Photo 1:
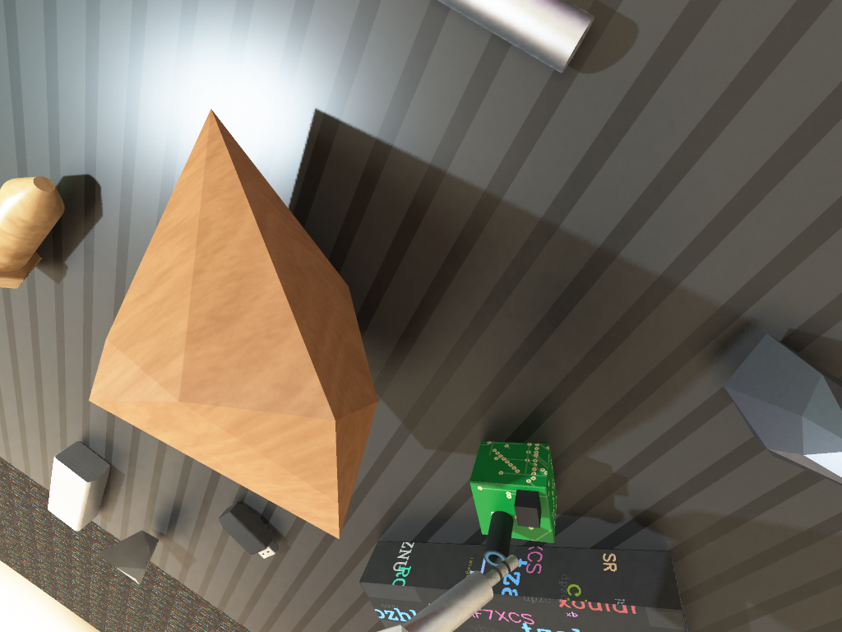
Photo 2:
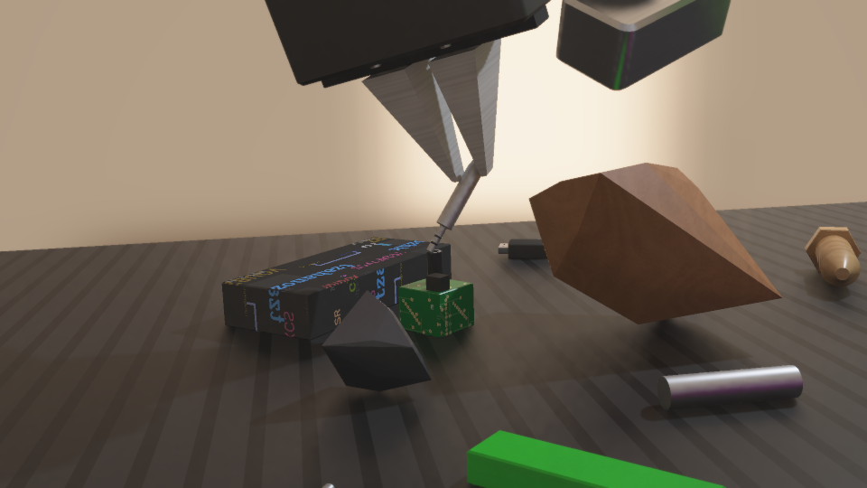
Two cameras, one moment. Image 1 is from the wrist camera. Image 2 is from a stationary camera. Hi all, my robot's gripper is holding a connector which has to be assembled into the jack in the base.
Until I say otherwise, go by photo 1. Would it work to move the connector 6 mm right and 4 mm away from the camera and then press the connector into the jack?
Not yet. That move goes the wrong way. Tilt the connector's rear end 34° right and 7° away from the camera, pivoting on its tip. Move the connector 6 mm left and 4 mm away from the camera. Then guide it straight in.
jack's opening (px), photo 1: (495, 559)
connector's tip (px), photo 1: (515, 559)
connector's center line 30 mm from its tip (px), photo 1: (439, 619)
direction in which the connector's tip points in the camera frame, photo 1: [0.79, -0.18, 0.58]
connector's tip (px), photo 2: (429, 252)
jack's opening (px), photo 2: (434, 251)
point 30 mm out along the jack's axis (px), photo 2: (432, 187)
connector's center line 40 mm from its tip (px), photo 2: (470, 177)
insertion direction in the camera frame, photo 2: [0.03, 0.98, 0.19]
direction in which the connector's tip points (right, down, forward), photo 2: [-0.48, 0.87, -0.09]
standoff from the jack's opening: 1 mm
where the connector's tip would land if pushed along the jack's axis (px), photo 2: (429, 254)
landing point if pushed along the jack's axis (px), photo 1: (515, 557)
